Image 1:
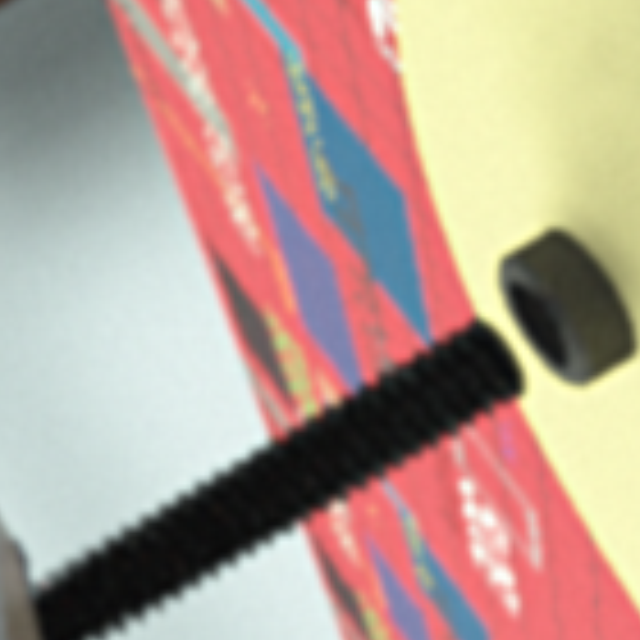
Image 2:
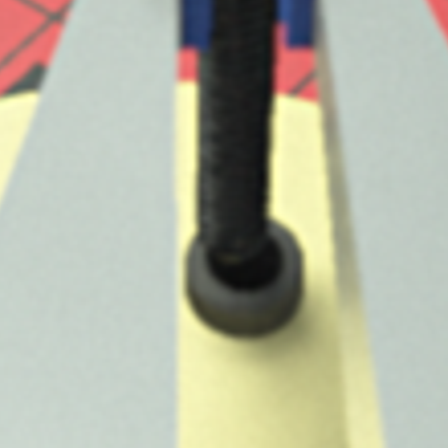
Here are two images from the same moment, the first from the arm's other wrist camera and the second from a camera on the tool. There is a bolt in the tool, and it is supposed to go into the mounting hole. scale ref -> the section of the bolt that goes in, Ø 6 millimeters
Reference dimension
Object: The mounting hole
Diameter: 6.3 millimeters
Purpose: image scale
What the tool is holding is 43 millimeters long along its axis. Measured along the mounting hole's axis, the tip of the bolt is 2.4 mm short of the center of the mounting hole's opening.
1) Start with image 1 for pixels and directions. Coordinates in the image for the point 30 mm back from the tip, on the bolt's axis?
(75, 607)

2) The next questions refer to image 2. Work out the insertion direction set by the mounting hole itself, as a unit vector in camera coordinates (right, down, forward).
[0.00, 0.76, 0.64]

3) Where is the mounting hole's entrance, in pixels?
(244, 258)

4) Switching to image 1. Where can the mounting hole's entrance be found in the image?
(538, 324)

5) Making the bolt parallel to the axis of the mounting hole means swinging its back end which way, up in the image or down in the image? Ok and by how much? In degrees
0°

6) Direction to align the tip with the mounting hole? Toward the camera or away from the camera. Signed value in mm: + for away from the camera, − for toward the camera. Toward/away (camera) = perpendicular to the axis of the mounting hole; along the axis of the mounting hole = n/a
-1.3

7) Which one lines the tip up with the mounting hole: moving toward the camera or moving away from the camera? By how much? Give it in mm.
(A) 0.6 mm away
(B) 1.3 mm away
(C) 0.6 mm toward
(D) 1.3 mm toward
D

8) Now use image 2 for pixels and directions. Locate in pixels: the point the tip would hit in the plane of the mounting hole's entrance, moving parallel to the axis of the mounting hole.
(231, 248)

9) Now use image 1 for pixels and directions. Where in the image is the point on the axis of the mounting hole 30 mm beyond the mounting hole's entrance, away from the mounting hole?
(109, 578)

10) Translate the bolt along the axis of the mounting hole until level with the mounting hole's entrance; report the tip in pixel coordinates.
(536, 334)

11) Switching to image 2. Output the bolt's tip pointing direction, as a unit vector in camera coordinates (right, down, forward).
[0.00, 0.76, 0.64]

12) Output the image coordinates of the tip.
(232, 229)

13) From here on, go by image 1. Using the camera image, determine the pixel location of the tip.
(502, 354)
